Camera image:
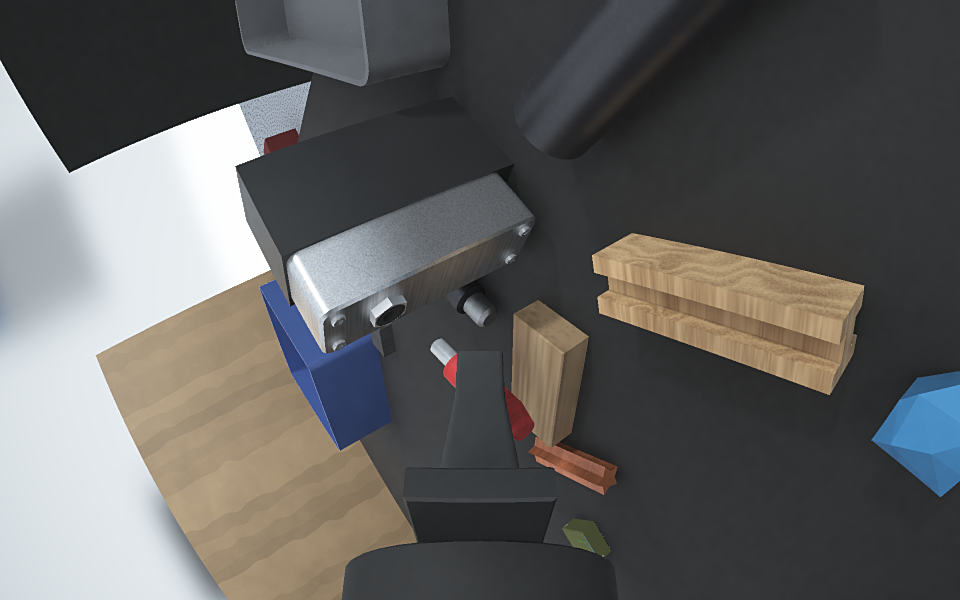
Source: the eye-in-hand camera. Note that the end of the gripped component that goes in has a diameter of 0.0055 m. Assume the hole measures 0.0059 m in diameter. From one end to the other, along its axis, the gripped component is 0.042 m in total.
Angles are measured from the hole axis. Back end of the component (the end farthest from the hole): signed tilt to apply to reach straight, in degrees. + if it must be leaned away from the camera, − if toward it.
20.2°

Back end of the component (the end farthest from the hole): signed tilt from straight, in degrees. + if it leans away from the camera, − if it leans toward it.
-20.2°

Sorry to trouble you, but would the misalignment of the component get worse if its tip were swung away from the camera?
Yes

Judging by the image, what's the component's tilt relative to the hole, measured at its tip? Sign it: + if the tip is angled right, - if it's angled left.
-8.0°

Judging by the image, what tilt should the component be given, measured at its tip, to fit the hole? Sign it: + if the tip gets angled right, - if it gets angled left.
8.0°

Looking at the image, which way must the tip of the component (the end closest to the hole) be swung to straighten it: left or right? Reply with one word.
right

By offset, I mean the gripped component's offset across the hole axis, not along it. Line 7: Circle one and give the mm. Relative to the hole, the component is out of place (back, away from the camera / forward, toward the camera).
Back, away from the camera, 9.2 mm

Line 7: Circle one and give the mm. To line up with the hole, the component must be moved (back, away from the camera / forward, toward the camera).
Forward, toward the camera, 9.2 mm

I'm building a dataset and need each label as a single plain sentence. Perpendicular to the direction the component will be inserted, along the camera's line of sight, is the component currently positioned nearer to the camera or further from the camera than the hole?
It is positioned further from the camera.

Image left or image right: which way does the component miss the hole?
Image right
